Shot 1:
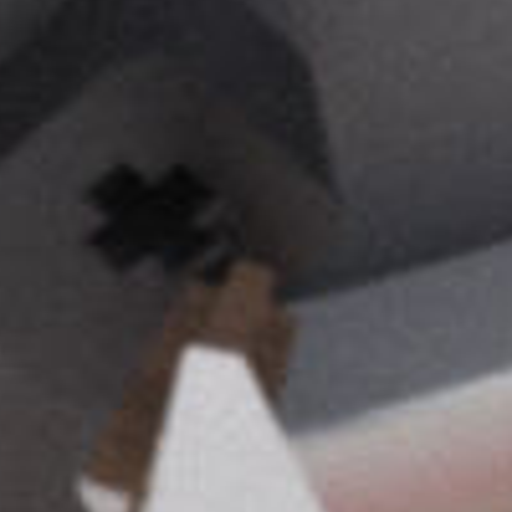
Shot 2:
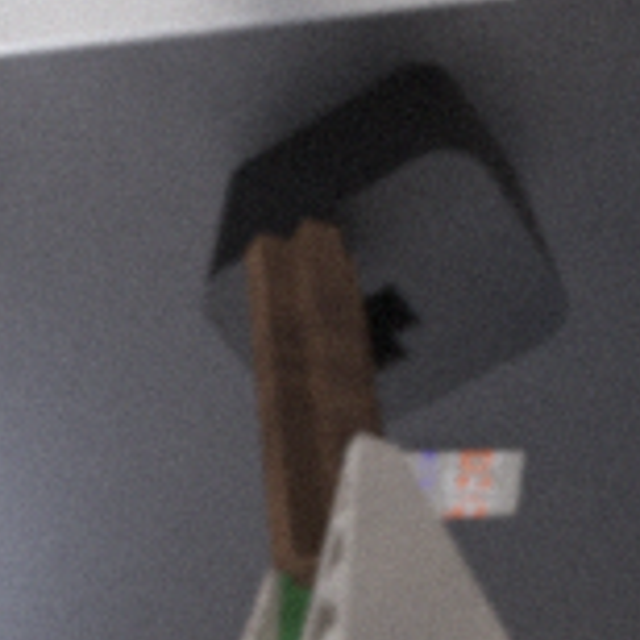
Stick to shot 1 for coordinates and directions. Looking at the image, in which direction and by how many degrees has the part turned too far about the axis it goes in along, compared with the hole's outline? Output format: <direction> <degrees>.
counterclockwise 31
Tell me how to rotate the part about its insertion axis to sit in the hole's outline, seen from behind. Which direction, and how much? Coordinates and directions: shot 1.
Clockwise, 31 degrees
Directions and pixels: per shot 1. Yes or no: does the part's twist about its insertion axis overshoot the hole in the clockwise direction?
No
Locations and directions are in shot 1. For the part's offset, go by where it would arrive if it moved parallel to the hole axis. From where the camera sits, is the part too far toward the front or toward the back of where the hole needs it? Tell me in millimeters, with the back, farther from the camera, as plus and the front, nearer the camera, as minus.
+14 mm
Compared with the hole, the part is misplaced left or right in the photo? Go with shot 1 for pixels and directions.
Right
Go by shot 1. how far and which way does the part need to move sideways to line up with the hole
12 mm left
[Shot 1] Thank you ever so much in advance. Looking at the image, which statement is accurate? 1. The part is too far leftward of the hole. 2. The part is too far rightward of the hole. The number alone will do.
2
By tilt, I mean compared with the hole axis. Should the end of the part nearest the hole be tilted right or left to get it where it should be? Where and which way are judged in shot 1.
left
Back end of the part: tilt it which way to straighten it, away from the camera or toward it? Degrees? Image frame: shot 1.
Away from the camera, 19°
